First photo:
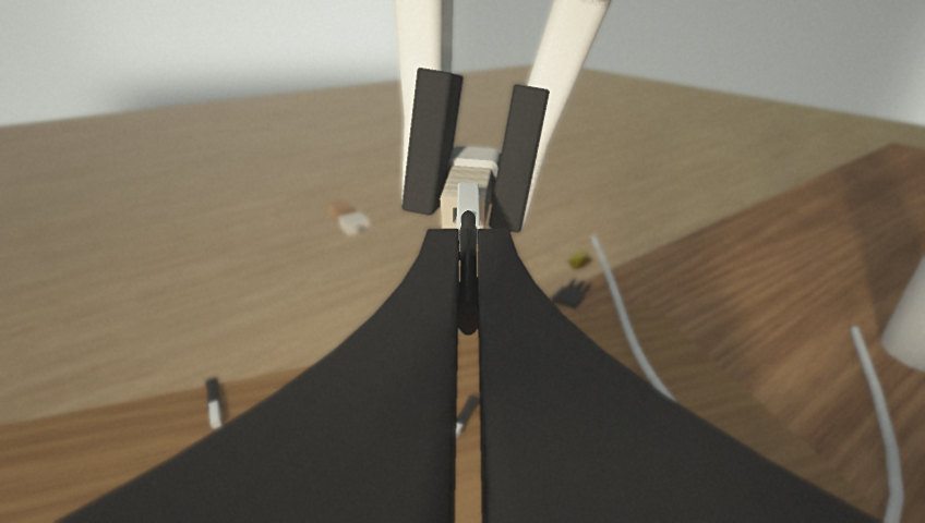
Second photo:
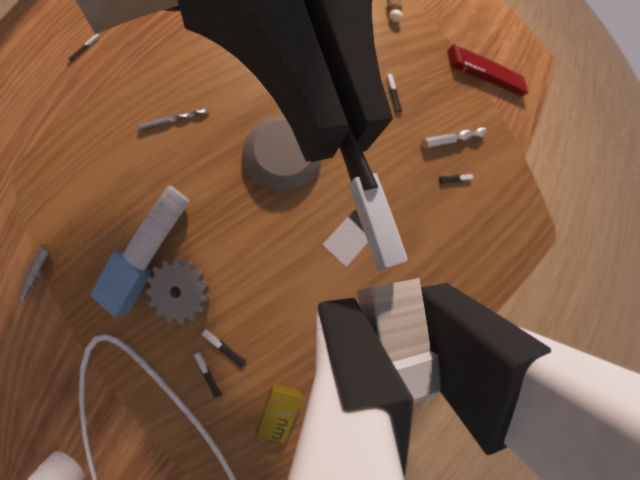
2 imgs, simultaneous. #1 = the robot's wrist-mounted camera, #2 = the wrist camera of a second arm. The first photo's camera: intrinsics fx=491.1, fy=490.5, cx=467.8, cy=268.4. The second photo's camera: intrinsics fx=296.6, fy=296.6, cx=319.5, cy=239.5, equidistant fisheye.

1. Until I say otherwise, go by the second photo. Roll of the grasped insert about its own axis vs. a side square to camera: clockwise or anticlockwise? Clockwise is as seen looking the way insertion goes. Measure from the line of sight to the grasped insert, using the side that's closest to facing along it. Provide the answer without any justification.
Anticlockwise

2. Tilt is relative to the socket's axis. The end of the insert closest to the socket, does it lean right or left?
It leans right.

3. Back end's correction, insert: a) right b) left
a
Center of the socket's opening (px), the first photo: (462, 216)
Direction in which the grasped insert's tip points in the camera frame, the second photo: [0.30, 0.94, -0.15]
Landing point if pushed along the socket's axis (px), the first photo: (470, 184)
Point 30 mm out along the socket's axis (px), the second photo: (362, 163)
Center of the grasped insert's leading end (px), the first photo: (468, 191)
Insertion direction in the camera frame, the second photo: [0.16, 0.97, -0.20]
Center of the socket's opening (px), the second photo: (386, 284)

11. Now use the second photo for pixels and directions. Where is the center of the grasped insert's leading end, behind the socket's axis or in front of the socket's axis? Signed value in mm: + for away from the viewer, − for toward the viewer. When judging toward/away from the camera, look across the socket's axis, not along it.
-9.9

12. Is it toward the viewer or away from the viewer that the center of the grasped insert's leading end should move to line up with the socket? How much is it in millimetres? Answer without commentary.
9.9 mm away
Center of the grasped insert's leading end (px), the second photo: (392, 266)
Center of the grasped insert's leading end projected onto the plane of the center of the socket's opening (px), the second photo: (395, 282)
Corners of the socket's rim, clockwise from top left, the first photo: (452, 207), (472, 208), (472, 225), (452, 223)
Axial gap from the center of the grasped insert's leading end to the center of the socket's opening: 3.2 mm
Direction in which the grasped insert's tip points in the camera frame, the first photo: [0.00, -0.64, 0.77]

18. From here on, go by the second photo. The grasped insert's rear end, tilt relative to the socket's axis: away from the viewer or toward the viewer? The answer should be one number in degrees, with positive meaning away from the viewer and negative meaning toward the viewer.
-4

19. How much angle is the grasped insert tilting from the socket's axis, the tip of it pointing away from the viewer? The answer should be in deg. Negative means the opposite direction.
4
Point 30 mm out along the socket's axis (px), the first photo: (440, 294)
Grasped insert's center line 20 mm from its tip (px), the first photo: (468, 239)
